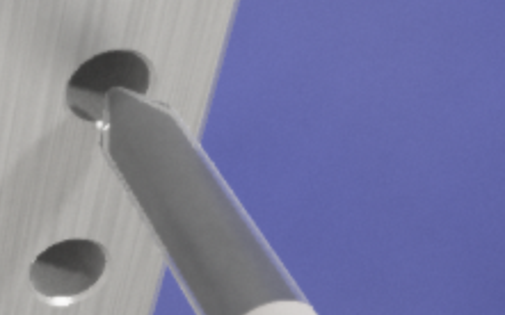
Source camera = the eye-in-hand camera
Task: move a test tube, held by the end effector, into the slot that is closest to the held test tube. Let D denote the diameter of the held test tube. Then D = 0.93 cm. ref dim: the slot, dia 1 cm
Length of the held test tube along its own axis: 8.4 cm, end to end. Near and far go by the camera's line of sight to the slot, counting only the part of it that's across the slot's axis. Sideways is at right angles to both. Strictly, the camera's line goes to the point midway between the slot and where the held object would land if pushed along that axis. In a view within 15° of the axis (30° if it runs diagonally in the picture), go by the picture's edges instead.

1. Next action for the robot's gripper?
It's lined up and straight, so guide it straight in.
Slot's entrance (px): (109, 90)
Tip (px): (114, 94)
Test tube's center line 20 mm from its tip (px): (180, 197)
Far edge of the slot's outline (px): (127, 117)
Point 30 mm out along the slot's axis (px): (209, 248)
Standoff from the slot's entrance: 0.15 cm
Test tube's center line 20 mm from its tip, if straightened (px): (178, 196)
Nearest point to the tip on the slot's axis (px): (113, 96)
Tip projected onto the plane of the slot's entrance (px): (110, 87)
